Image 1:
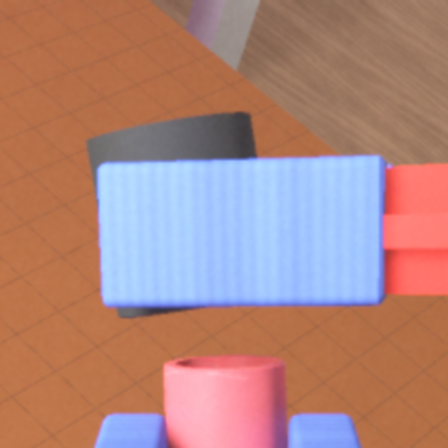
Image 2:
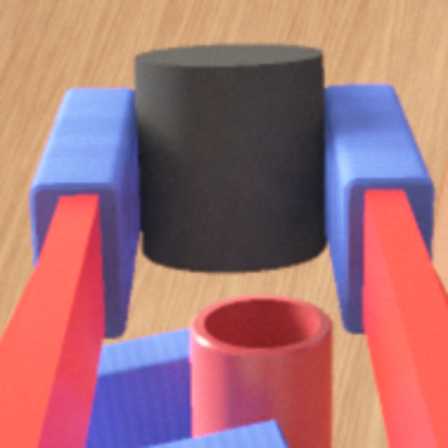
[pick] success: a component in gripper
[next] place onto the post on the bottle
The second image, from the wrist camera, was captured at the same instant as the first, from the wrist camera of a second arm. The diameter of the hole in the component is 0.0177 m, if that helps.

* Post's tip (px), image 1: [224, 361]
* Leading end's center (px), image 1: [198, 304]
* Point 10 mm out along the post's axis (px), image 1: [222, 289]
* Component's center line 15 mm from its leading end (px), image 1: [179, 192]
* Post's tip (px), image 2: [261, 322]
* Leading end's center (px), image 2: [234, 249]
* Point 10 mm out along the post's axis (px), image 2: [260, 245]
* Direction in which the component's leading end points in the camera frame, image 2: [0.03, 0.98, 0.18]
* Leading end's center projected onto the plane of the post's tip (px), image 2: [235, 313]
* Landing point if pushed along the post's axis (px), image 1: [200, 364]

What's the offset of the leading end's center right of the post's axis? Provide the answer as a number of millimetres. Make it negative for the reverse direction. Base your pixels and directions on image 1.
-3

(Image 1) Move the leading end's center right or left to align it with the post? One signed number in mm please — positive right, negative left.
+3

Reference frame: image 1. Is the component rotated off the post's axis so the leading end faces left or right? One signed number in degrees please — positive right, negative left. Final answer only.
+8

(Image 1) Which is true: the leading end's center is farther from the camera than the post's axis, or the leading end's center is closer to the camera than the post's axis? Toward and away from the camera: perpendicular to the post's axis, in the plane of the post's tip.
Closer

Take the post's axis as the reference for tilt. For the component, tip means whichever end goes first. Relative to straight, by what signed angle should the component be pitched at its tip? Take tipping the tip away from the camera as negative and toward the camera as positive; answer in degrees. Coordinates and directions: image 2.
-8°

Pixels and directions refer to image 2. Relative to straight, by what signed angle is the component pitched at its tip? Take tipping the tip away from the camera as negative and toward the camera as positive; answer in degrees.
+8°
